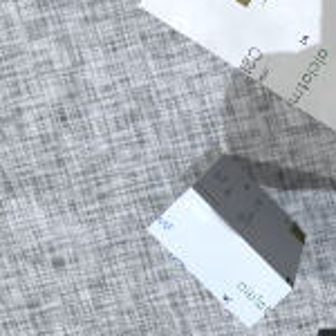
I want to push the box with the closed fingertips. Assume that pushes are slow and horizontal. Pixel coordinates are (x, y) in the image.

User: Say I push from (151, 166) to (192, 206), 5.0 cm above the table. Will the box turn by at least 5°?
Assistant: No
